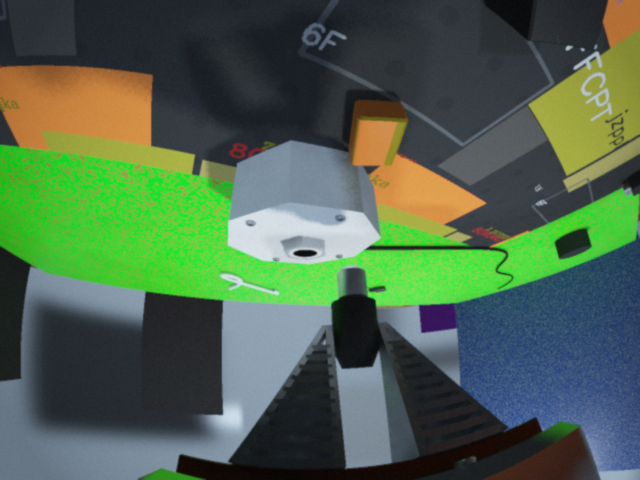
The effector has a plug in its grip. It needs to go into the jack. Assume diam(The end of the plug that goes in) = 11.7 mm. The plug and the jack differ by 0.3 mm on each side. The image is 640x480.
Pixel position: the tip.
[351, 269]

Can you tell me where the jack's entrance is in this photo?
[305, 253]

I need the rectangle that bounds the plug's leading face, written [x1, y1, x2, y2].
[341, 265, 361, 273]

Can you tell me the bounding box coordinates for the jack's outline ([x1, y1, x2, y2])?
[292, 249, 317, 257]

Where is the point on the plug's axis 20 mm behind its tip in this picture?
[354, 317]

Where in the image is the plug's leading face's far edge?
[350, 273]

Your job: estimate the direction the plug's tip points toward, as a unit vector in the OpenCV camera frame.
[-0.02, -0.87, 0.49]

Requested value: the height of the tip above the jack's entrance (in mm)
14.3

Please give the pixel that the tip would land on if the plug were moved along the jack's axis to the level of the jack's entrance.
[348, 236]

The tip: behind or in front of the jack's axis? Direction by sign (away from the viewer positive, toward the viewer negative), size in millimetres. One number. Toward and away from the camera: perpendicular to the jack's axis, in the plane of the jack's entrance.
-19.5

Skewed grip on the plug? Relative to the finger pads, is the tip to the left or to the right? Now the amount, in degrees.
0°

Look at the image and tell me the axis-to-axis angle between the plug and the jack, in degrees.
8
